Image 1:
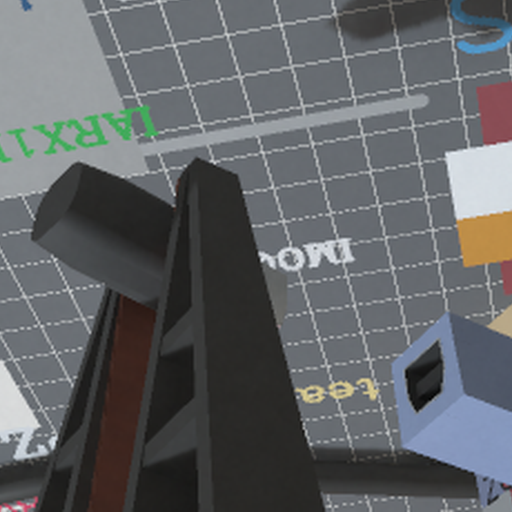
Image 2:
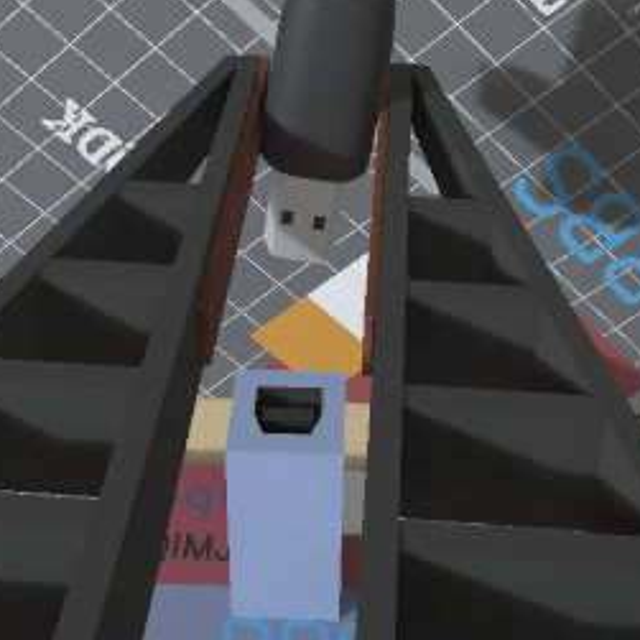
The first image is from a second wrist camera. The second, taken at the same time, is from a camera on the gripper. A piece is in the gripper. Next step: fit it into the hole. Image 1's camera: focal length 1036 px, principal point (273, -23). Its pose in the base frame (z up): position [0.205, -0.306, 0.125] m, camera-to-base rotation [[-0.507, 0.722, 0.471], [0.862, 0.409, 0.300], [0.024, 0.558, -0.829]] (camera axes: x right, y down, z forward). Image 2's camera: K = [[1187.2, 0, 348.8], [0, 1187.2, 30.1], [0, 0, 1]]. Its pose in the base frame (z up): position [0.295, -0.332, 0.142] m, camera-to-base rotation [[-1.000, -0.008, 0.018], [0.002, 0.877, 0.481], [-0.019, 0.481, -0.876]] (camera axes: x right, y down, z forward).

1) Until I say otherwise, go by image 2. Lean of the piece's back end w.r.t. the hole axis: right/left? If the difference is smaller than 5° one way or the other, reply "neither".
Right
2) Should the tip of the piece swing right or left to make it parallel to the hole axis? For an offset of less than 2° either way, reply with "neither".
Right
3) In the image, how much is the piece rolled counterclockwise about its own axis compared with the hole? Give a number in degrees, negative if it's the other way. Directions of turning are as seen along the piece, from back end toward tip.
-2.5
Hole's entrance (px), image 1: (425, 378)
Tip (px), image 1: (269, 313)
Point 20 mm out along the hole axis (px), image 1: (307, 333)
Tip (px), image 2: (299, 240)
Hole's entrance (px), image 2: (288, 410)
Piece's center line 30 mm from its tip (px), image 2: (340, 7)
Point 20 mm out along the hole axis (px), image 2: (287, 285)
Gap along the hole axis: 2.7 cm
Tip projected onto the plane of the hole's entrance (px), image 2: (298, 412)
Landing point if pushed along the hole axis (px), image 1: (431, 375)
